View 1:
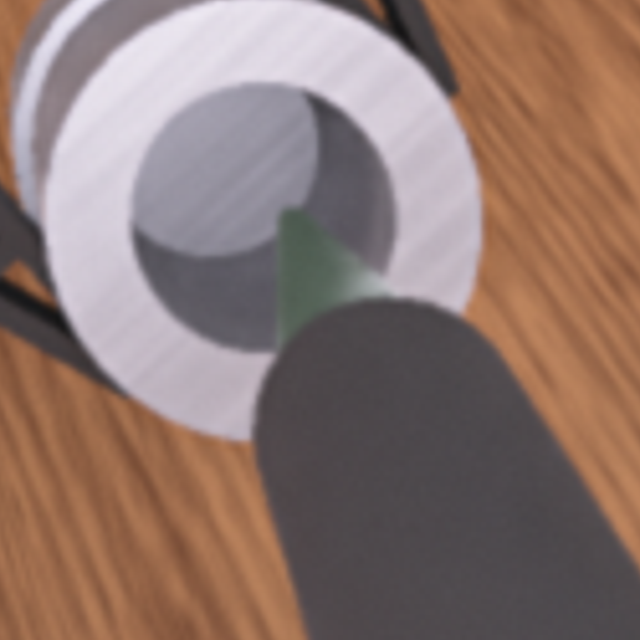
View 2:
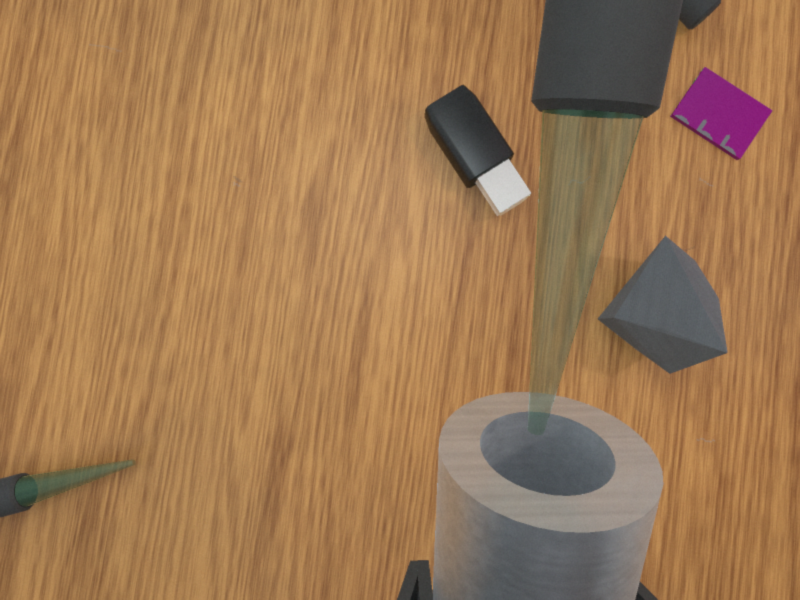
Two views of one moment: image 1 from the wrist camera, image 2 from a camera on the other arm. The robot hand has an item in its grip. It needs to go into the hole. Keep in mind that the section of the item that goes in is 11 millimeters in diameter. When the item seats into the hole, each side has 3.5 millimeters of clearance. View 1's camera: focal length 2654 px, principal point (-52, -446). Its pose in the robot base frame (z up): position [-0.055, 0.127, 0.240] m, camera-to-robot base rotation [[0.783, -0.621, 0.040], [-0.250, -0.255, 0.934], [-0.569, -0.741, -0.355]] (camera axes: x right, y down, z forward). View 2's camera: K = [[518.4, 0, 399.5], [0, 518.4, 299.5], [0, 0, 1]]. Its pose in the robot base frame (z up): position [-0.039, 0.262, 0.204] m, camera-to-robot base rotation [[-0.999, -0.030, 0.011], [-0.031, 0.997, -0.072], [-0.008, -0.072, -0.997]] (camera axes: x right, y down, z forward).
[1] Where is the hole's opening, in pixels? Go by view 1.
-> (263, 217)
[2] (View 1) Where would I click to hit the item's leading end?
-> (293, 222)
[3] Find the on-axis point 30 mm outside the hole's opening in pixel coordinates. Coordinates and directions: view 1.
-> (321, 294)
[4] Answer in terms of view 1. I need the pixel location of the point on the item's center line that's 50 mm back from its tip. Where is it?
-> (414, 486)
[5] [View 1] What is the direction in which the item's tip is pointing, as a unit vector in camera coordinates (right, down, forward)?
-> [0.01, 0.00, 1.00]
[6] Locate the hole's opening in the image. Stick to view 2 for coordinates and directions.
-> (545, 448)
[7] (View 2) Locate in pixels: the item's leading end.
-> (535, 430)
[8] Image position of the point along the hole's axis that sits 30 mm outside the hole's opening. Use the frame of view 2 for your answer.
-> (574, 236)
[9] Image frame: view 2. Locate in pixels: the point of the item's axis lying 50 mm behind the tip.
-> (606, 30)
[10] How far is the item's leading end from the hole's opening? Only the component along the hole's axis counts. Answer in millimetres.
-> 2 mm
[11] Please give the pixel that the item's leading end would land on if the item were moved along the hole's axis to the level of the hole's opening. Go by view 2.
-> (534, 443)
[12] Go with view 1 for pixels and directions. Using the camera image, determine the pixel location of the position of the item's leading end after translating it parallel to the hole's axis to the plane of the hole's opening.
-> (289, 218)
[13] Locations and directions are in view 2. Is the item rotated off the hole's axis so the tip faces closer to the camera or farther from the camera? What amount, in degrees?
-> closer, 5°
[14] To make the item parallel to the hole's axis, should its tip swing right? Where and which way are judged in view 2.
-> yes
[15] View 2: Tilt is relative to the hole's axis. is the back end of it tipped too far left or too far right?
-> right
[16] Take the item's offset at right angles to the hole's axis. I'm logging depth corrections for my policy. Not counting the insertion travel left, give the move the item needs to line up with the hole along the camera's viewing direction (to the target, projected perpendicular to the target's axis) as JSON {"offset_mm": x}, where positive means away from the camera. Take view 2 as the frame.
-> {"offset_mm": -1}
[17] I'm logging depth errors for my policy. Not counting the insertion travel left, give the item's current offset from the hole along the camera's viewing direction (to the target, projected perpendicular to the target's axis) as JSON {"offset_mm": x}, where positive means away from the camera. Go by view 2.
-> {"offset_mm": 1}
